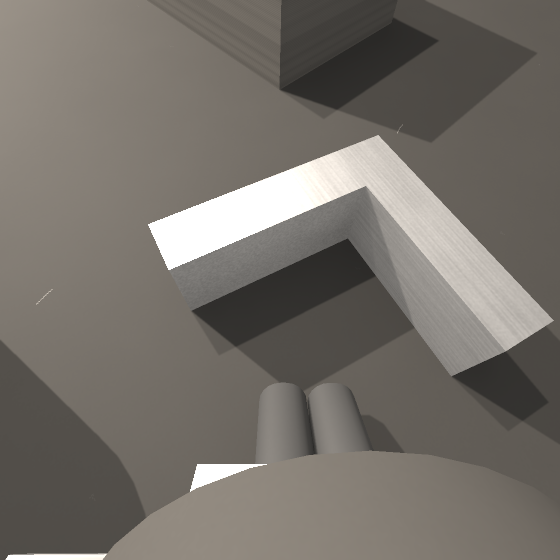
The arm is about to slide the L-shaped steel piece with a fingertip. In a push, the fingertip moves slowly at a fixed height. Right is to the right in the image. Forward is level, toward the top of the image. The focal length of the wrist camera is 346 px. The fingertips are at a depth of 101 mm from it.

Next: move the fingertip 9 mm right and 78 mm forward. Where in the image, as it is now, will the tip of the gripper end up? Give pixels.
(321, 191)

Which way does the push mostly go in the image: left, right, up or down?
up

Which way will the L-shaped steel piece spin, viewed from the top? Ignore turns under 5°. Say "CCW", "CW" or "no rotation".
CW
